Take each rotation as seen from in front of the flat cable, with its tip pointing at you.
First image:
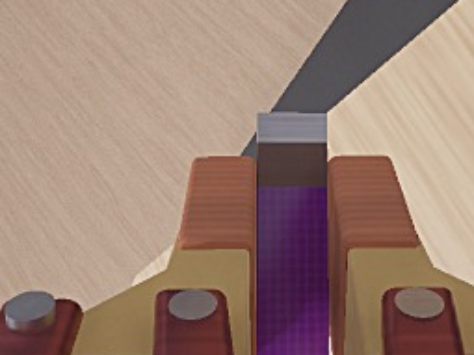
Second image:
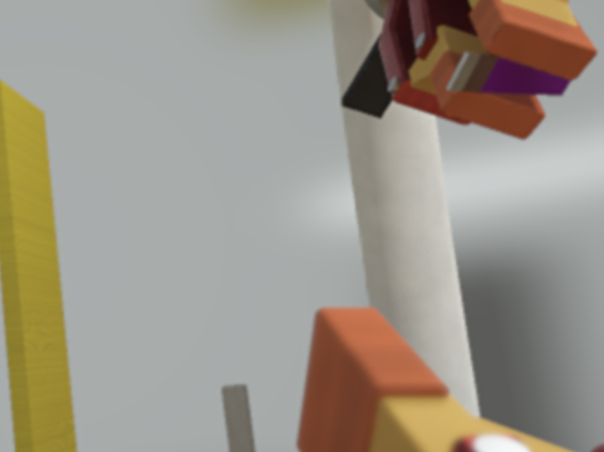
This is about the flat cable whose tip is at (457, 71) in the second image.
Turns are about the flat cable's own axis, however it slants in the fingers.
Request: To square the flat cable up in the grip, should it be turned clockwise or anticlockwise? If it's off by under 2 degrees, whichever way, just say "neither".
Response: Clockwise
